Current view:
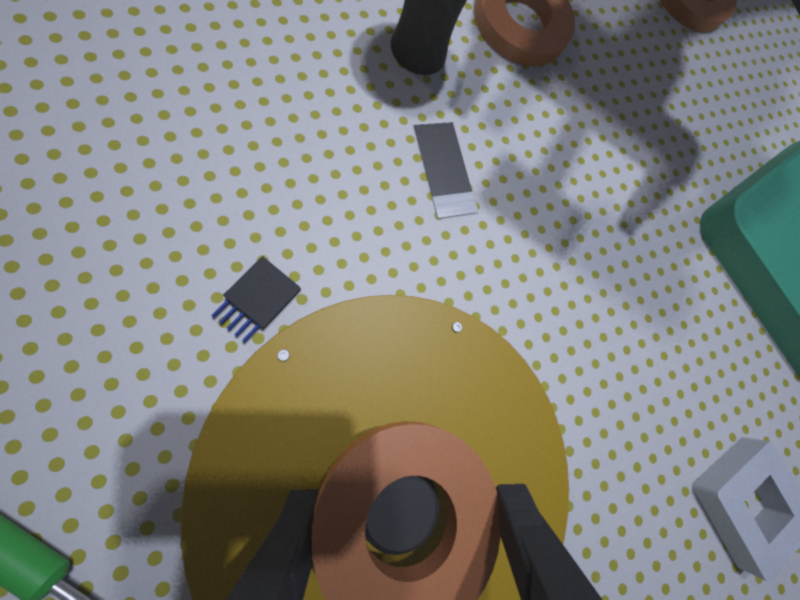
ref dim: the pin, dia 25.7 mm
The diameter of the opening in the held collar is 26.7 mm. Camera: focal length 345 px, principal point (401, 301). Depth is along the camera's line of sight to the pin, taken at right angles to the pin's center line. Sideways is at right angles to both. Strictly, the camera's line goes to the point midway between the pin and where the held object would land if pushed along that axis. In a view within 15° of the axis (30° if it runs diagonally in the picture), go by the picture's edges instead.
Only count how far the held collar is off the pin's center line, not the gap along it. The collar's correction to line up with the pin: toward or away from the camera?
Toward
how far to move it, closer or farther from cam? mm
closer, 2 mm
